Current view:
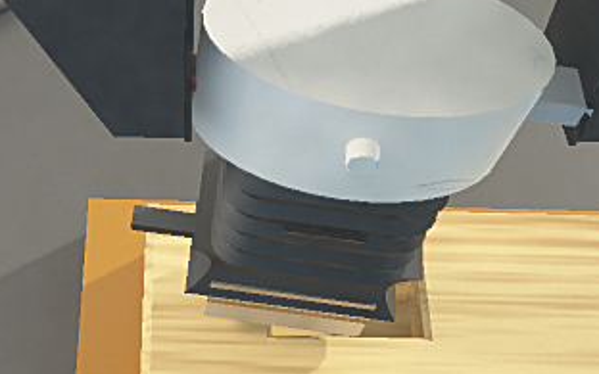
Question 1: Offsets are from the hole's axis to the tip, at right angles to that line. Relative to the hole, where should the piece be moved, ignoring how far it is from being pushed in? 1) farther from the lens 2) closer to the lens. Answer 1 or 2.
1
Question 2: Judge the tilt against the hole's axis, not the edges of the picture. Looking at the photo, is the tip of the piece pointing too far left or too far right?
It's pointing too far left.
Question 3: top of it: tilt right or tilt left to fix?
left
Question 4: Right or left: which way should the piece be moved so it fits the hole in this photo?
right
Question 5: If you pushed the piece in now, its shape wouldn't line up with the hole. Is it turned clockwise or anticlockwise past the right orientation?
It's turned clockwise past it.
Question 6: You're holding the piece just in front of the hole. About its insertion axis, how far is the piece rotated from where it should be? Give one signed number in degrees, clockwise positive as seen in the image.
+6°
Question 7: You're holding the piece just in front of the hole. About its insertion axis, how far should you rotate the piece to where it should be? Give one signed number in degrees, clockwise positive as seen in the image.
-6°
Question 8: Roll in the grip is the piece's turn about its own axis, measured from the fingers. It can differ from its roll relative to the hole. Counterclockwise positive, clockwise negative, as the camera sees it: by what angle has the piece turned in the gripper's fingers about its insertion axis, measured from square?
-6°
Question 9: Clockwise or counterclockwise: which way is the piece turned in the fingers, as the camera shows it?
clockwise
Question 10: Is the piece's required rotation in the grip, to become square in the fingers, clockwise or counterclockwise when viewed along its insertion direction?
Counterclockwise
